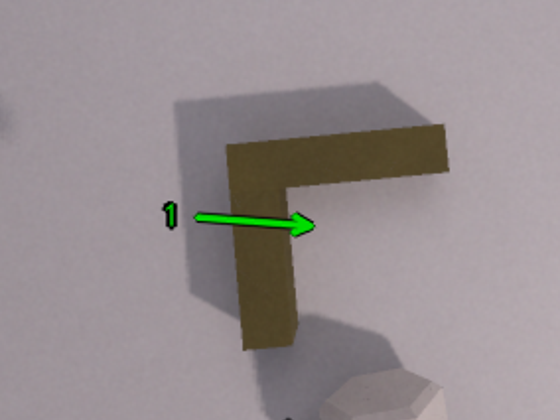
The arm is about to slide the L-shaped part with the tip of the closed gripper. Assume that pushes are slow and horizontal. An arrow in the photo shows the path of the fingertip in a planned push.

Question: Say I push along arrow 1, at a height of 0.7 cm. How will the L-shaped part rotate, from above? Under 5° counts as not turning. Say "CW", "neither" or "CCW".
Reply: CCW
